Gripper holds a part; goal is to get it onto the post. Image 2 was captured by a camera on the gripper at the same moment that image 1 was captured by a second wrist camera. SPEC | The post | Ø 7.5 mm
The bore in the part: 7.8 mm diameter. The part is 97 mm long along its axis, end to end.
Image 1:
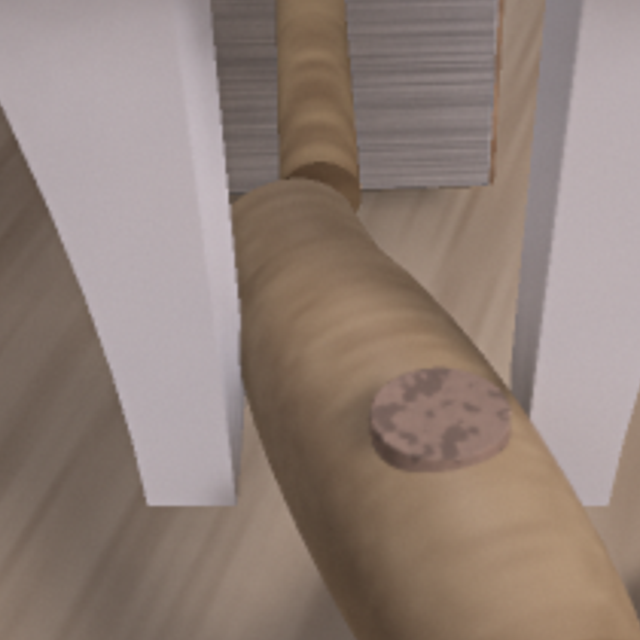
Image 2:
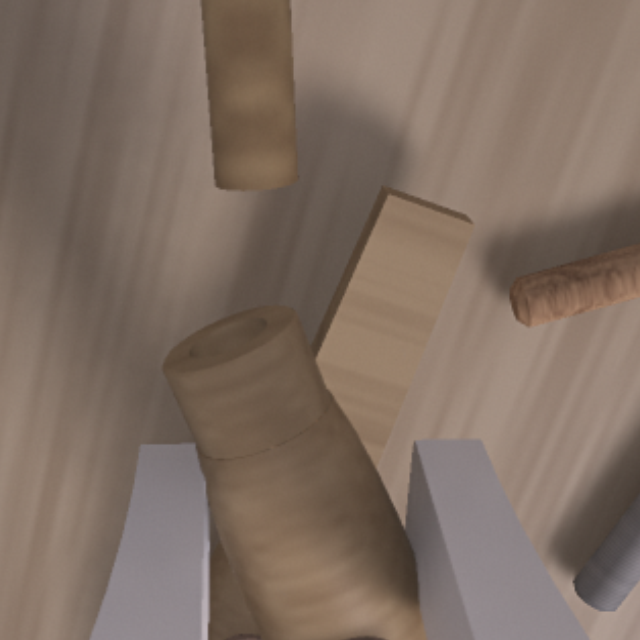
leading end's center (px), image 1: (281, 248)
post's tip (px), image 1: (320, 197)
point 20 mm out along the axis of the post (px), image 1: (327, 333)
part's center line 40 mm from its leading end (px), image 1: (471, 575)
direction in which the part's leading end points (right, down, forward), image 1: [-0.36, -0.65, 0.67]
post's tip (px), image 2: (256, 182)
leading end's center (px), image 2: (228, 337)
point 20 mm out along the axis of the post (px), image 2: (268, 387)
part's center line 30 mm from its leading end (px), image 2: (335, 592)
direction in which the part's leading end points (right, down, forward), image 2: [-0.38, -0.84, -0.40]
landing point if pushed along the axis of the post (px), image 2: (217, 193)
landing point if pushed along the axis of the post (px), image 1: (279, 161)

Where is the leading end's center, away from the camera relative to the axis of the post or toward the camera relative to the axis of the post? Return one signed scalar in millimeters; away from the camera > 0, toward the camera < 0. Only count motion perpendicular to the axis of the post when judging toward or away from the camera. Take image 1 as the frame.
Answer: -3.9

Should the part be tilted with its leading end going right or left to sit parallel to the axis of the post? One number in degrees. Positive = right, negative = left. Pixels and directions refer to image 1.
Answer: 18
